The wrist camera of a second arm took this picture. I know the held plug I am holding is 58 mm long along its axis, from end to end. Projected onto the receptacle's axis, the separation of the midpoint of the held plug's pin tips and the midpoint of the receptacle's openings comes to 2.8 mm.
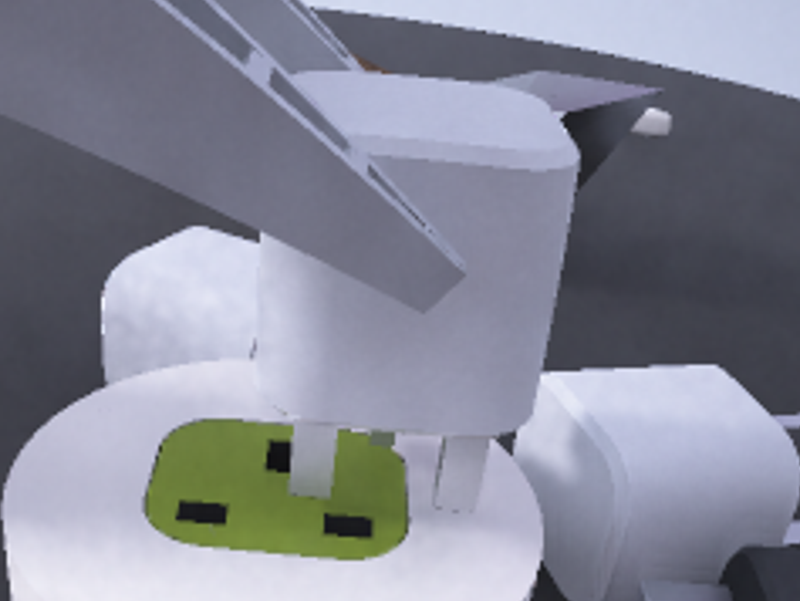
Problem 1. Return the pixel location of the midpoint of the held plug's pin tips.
(381, 461)
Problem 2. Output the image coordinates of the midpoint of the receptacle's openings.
(279, 482)
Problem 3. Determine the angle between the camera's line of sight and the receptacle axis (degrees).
55 degrees
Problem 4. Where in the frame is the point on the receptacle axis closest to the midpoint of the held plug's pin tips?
(280, 467)
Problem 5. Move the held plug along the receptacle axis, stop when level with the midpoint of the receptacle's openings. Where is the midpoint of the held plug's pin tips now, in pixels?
(379, 476)
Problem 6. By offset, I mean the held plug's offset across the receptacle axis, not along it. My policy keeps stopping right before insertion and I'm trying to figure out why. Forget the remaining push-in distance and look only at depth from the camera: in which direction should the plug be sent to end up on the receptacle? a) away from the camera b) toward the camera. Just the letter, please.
b
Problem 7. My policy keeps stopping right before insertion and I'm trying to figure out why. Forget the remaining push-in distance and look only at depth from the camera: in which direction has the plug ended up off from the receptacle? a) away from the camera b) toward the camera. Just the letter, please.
a
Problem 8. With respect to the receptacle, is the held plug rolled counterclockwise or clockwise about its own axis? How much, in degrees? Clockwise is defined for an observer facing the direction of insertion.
0 degrees
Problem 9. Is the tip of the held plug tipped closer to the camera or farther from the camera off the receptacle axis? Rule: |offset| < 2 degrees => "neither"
neither
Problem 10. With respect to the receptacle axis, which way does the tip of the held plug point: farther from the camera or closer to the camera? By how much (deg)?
farther, 1 degree
